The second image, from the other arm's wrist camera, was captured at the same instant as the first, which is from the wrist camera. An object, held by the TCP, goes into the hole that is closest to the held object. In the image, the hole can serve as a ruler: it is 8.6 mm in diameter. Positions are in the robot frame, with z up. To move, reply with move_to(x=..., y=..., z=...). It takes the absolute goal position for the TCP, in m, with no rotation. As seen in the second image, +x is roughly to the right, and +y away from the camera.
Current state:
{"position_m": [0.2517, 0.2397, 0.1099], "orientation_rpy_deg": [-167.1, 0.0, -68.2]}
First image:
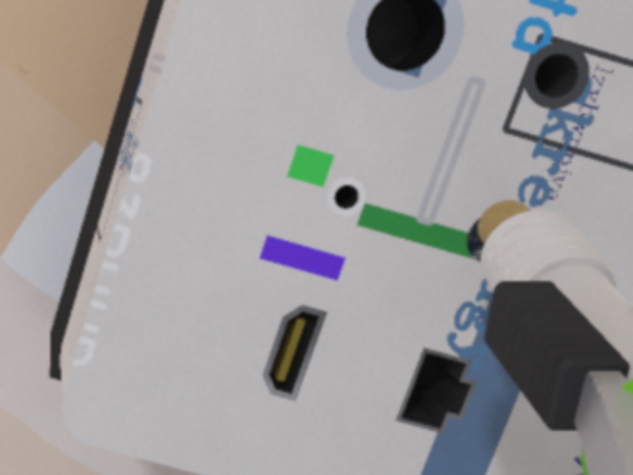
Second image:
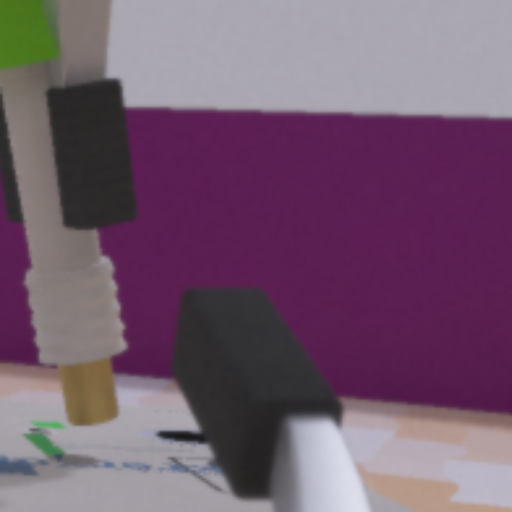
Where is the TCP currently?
[0.2517, 0.2397, 0.1099]
